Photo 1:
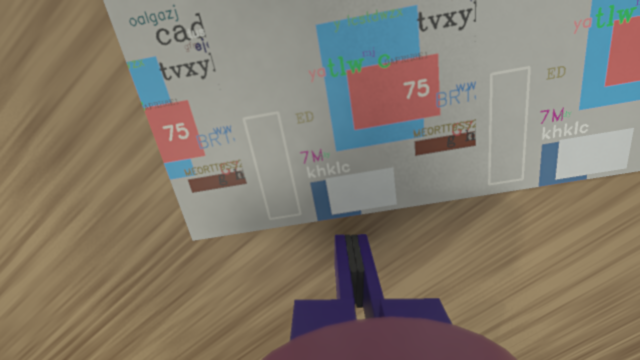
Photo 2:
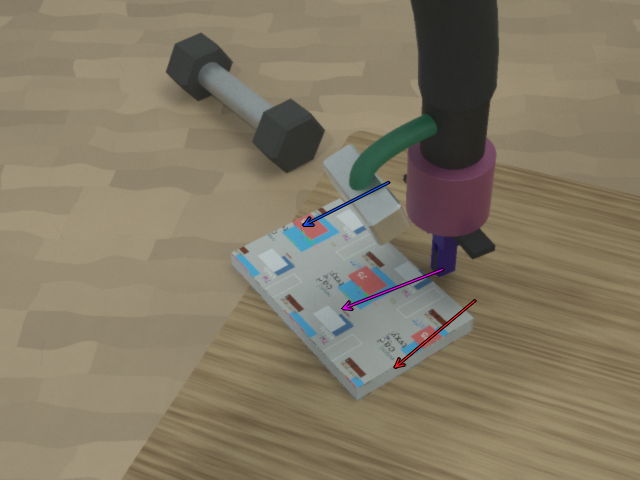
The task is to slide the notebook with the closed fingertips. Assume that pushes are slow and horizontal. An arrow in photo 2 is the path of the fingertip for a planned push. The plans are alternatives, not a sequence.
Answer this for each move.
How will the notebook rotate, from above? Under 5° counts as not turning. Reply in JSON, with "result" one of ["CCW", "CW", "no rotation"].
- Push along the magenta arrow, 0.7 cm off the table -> {"result": "CW"}
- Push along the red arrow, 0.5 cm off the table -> {"result": "CW"}
